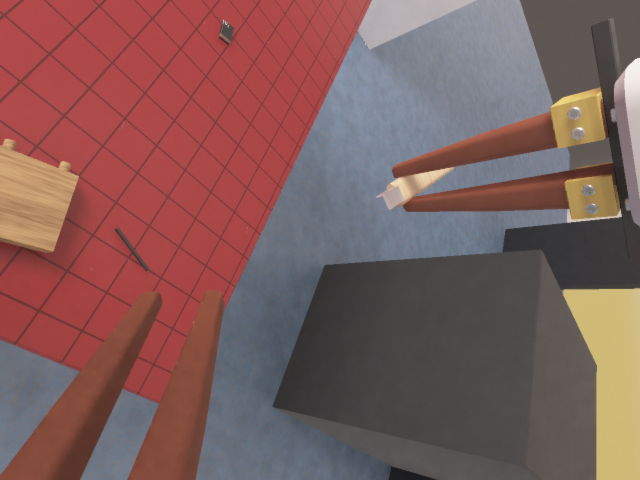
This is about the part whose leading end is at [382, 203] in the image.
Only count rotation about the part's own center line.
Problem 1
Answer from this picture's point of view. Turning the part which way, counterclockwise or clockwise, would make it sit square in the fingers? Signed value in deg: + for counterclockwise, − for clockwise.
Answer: -8
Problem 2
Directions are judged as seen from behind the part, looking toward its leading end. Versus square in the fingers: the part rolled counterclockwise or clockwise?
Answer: clockwise
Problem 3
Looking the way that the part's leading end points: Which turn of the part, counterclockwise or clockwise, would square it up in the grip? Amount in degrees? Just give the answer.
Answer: counterclockwise, 8 degrees
